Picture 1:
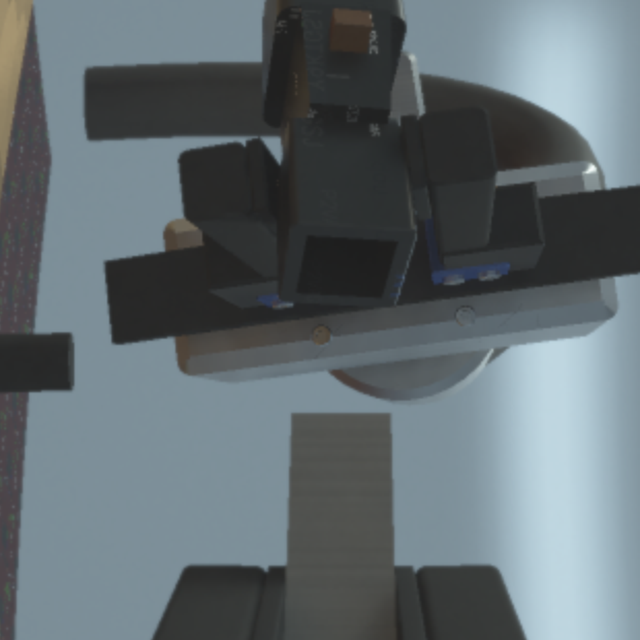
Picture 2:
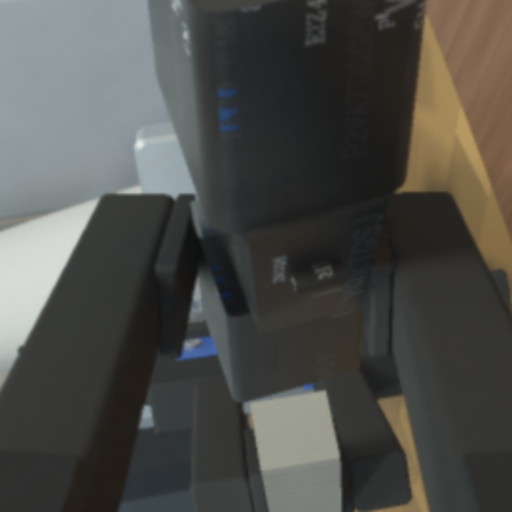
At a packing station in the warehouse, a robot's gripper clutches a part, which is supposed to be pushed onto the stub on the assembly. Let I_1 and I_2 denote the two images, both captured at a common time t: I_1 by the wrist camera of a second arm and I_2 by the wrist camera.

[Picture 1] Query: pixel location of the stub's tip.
[341, 438]
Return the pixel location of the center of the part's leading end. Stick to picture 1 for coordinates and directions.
[345, 267]
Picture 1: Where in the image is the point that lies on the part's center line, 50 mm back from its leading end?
[330, 44]
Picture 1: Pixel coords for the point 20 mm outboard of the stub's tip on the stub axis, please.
[342, 314]
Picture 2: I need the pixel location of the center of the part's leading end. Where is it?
[278, 336]
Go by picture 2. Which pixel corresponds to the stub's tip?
[294, 430]
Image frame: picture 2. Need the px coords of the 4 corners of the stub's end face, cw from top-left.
[250, 403], [325, 390], [339, 457], [261, 470]
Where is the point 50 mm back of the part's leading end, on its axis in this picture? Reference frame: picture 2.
[274, 66]
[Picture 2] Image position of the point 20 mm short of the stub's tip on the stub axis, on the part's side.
[286, 369]
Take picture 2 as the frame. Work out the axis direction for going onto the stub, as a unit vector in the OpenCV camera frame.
[0.06, 0.75, 0.66]
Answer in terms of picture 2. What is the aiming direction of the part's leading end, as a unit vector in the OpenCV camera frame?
[0.01, 0.77, 0.64]
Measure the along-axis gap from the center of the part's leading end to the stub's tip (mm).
27.5 mm
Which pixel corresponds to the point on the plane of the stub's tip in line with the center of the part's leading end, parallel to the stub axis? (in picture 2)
[290, 424]
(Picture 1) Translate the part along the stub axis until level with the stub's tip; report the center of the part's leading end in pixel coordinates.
[345, 434]
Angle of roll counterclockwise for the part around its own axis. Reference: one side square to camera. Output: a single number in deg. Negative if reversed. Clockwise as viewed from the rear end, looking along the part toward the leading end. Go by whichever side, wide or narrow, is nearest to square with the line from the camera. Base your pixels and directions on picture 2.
17
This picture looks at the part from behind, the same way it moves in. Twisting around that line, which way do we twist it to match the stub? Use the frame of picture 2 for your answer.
Clockwise.
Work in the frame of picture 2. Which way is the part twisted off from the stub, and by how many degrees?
Counterclockwise, 9°
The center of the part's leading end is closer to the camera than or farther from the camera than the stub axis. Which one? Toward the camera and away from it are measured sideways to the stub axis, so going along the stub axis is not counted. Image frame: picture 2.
Farther
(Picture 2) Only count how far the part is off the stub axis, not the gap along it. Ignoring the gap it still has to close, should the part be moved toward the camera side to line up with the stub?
Yes
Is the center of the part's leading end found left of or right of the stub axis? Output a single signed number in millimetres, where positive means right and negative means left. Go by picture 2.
-0.5
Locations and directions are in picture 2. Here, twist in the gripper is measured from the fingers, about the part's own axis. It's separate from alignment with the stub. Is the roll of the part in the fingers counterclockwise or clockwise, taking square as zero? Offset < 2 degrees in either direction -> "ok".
Counterclockwise
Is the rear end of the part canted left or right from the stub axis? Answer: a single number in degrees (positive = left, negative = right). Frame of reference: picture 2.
-3
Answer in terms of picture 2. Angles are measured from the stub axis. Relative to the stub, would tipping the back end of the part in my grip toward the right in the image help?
No
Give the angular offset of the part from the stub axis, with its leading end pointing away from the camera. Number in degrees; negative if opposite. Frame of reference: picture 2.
-1
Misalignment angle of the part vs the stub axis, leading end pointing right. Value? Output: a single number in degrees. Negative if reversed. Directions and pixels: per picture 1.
3
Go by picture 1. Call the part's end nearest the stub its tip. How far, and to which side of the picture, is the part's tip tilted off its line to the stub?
3° to the right
